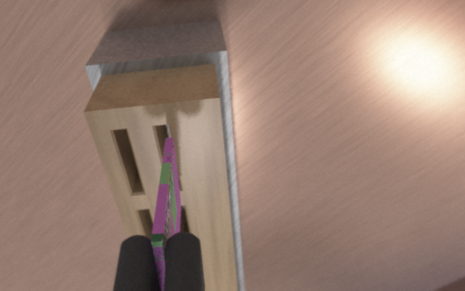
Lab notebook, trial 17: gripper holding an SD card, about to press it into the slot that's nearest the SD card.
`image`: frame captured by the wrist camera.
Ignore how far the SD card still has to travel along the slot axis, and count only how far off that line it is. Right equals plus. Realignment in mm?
-1.8 mm
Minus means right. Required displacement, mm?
1.8 mm
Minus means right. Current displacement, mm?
-1.8 mm
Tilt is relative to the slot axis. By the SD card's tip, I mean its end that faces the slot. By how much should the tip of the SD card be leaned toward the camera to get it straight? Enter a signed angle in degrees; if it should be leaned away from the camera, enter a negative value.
5°
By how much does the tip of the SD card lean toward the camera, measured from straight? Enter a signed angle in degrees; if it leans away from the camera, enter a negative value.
-5°
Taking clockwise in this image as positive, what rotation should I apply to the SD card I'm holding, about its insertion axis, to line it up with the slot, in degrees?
-3°
